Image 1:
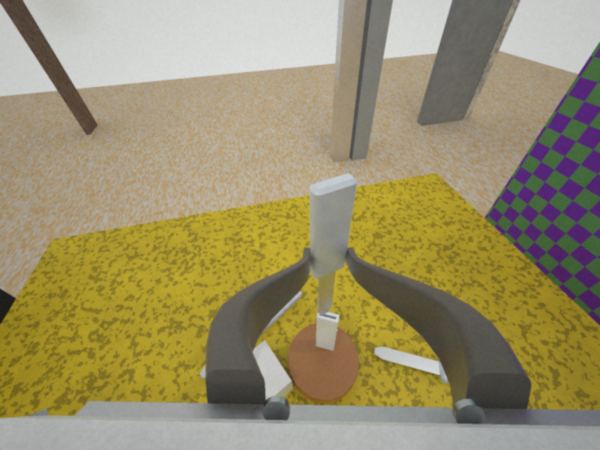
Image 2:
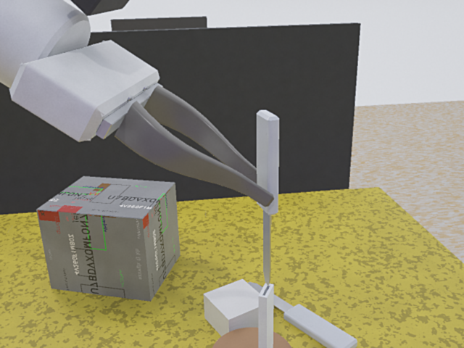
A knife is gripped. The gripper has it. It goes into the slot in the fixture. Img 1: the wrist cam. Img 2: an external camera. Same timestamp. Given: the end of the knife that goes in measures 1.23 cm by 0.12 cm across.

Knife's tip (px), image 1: (324, 313)
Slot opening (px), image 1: (328, 316)
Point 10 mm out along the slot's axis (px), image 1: (328, 310)
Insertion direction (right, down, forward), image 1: [0.03, 0.71, 0.70]
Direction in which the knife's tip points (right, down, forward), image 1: [0.03, 0.71, 0.70]
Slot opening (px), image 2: (266, 290)
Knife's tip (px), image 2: (266, 283)
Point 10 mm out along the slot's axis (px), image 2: (266, 278)
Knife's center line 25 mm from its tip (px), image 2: (267, 255)
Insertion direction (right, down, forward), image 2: [0.03, 0.93, 0.36]
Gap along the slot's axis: 4 mm
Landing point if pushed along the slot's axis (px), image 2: (266, 287)
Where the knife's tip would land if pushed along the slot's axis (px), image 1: (324, 315)

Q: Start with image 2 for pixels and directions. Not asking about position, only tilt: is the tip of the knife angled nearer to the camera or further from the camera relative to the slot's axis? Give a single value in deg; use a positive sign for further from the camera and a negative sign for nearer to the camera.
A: 0.0

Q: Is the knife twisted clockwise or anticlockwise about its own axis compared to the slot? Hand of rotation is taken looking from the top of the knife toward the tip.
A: Anticlockwise

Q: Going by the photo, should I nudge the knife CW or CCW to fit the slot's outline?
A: Nudge it 40.0° CW.

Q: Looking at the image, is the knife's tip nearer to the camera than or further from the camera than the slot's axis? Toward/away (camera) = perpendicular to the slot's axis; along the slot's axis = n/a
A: Further

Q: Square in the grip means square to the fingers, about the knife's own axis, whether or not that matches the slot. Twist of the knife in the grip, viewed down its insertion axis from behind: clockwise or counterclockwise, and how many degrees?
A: Counterclockwise 25.8°

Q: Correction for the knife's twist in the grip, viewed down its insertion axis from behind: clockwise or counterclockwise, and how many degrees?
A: Clockwise 25.8°
